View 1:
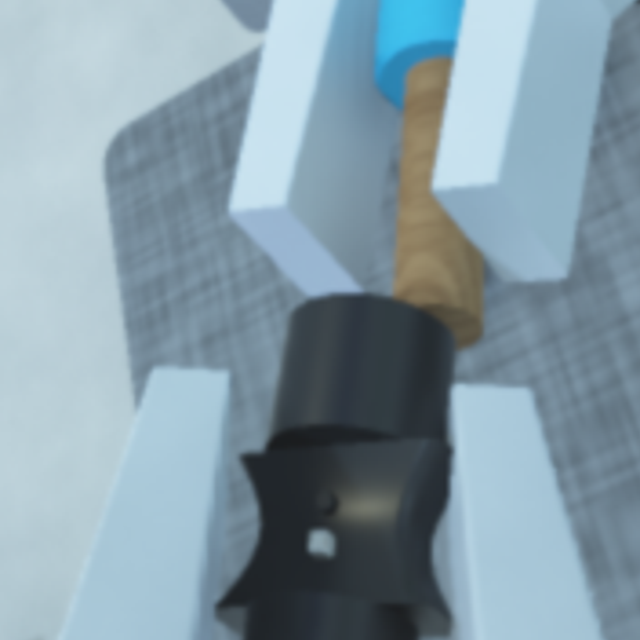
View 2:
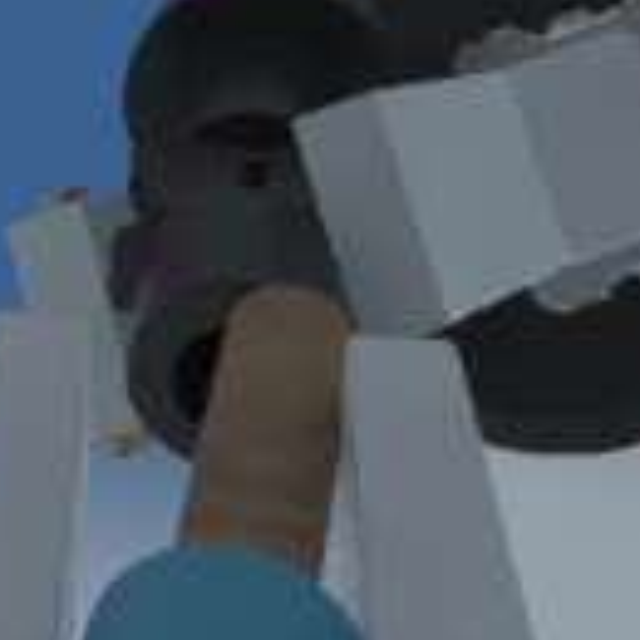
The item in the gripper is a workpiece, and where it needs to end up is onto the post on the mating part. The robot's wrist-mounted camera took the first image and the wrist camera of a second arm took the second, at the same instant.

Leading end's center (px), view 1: x=371, y=332
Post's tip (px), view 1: x=437, y=328
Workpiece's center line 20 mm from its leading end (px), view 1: x=335, y=606
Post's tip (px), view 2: x=290, y=341
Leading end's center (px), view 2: x=235, y=382
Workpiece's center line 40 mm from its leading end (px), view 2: x=268, y=55
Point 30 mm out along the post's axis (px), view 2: x=339, y=95
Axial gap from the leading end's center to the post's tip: 2.3 mm
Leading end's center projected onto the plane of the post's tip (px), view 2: x=229, y=406
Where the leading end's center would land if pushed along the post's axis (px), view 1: x=373, y=305
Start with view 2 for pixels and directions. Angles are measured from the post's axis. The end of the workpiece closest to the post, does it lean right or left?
It leans right.
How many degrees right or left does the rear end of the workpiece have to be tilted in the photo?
4.9° right.
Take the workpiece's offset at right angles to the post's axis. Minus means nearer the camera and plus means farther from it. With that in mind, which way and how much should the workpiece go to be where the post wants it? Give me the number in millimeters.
-5.3 mm
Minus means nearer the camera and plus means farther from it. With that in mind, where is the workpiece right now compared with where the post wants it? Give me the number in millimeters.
+5.3 mm
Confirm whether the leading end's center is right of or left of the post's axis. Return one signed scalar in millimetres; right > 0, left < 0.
-2.7
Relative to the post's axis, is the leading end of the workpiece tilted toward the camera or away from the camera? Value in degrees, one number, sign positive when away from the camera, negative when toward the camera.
0.8
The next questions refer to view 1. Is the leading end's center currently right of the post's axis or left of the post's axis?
Left
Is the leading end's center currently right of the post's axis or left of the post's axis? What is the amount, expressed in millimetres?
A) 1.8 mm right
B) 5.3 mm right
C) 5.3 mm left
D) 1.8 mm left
C
